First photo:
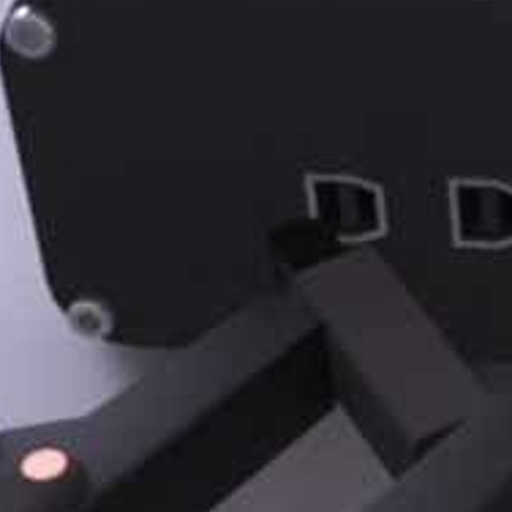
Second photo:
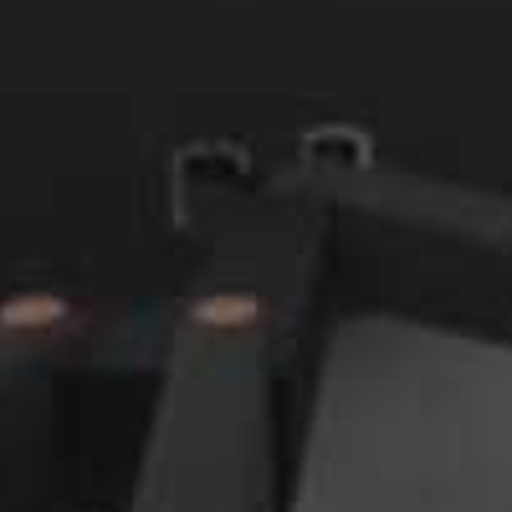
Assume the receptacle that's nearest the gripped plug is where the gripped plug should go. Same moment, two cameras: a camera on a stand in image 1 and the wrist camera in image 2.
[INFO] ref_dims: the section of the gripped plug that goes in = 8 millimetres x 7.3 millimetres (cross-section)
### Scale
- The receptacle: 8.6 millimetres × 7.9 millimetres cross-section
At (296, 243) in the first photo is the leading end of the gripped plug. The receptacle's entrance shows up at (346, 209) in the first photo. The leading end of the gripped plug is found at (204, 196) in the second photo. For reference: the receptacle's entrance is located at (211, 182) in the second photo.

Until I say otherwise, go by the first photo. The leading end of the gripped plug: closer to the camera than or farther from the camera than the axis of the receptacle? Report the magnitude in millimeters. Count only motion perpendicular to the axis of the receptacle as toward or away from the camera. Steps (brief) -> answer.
The first photo: tip at (296, 243), receptacle at (346, 209)
The second photo: tip at (204, 196), receptacle at (211, 182)
Let g be the gap along the axis, d the offset away from the first photo's camera, and s the offset to the right in the first photo
s ≈ -4.7 mm
In the first photo it looks 5.8 mm out along the axis: 0.62 g + 0.79 d + 0.01 s = 5.8
In the second photo it looks 1.8 mm across the axis (down is positive): 0.87 d - 0.49 s = 1.8
Solving: g = 10.2 mm, d = -0.6 mm
Final answer: closer, 0.6 mm
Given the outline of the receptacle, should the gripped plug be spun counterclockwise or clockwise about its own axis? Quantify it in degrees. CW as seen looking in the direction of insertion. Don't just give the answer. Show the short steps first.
Across its tip, its midline runs from (269, 254) to (323, 233)
Matched to the receptacle, that would run from (269, 253) to (324, 234)
So it's rolled about 1° counterclockwise
Final answer: clockwise, 1°
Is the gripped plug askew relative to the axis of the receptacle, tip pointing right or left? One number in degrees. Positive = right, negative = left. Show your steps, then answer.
Tip at (296, 243)
30 mm back along its center line: (402, 386)
If it were straight, that would be at (245, 405)
The difference has a component of 144.4 px right
At about 8.83 px/mm, that's 144.4 / 8.83 = 16.4 mm
Its tail end leans asin(16.4 / 30) = 33° that way, so its tip points left
Final answer: -33
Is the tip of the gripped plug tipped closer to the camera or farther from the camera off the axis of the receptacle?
farther
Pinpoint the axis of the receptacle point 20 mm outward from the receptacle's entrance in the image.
(317, 308)
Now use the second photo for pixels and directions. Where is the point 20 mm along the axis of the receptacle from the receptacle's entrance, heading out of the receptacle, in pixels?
(265, 234)
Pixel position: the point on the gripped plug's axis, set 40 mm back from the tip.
(501, 270)
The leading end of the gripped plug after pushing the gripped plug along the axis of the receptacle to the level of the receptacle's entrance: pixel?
(180, 171)
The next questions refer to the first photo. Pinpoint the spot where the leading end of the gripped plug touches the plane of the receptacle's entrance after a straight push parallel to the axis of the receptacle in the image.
(312, 194)
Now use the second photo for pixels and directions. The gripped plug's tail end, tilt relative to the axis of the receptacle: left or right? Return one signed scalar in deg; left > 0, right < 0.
-35
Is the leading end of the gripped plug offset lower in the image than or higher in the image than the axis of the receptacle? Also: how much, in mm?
higher, 2.2 mm
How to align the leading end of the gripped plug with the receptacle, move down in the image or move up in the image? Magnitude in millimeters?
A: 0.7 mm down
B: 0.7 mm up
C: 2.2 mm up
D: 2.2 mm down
D
